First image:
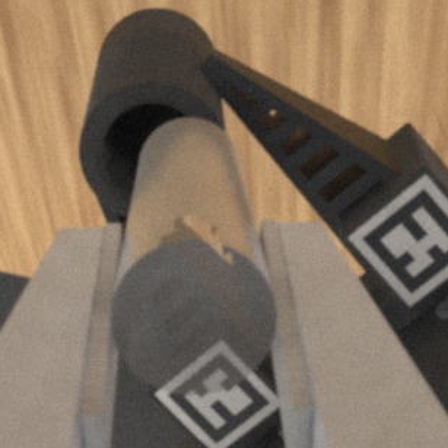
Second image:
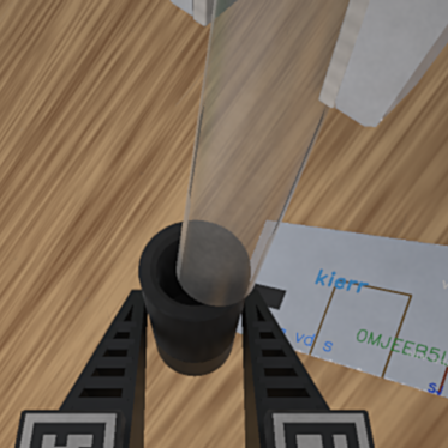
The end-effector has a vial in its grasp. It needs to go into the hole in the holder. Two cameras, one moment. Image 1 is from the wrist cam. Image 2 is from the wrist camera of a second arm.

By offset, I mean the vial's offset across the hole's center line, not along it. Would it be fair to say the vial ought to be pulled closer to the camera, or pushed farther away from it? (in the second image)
pushed

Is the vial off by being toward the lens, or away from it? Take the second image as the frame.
Toward the lens, 3.4 mm.

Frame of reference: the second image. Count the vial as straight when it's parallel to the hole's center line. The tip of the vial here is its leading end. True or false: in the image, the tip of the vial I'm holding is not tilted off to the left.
False

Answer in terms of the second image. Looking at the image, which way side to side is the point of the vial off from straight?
Left

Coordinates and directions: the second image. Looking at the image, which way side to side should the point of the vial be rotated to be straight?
Right

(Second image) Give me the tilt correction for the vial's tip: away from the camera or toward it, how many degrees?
Away from the camera, 8°

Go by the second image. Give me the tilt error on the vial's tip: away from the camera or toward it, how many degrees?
Toward the camera, 8°

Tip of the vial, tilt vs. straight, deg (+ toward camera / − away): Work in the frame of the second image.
8°

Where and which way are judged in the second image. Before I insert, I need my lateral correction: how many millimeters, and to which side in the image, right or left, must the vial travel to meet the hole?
4.0 mm, left

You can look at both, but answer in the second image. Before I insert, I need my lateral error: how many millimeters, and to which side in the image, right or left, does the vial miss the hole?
4.0 mm, right
